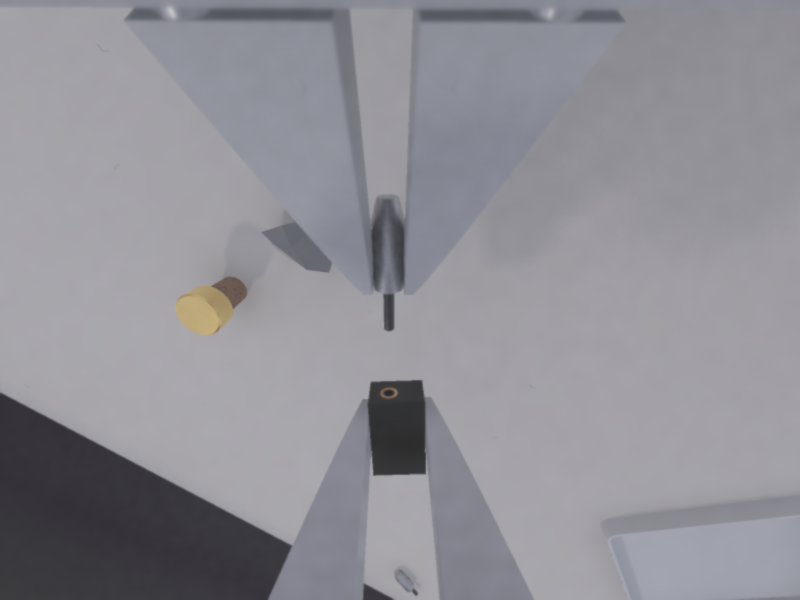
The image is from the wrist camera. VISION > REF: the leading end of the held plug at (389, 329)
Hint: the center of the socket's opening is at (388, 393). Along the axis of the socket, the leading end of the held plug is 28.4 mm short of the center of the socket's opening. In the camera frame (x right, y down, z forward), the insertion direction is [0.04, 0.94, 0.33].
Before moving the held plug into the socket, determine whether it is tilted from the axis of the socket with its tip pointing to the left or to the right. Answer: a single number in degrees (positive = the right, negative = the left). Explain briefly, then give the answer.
Tip at (389, 329)
30 mm back along its center line: (388, 254)
If it were straight, that would be at (385, 250)
The difference has a component of 2.6 px to the right
At about 2.95 px/mm, that's 2.6 / 2.95 = 0.9 mm
Its tail end leans asin(0.9 / 30) = 2° that way, so its tip points to the left
Answer: -2

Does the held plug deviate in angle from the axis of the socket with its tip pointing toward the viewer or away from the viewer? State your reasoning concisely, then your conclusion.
Tip at (389, 329)
30 mm back along its center line: (388, 254)
If it were straight, that would be at (385, 250)
The difference has a component of 2.8 px toward the viewer
At about 0.59 px/mm, that's 2.8 / 0.59 = 4.7 mm
Its tail end leans asin(4.7 / 30) = 9° that way, so its tip points away from the viewer
Answer: away

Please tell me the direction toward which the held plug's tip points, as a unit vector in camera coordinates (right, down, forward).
[0.00, 0.88, 0.48]

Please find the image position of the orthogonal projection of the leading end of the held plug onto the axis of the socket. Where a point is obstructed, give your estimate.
(385, 329)
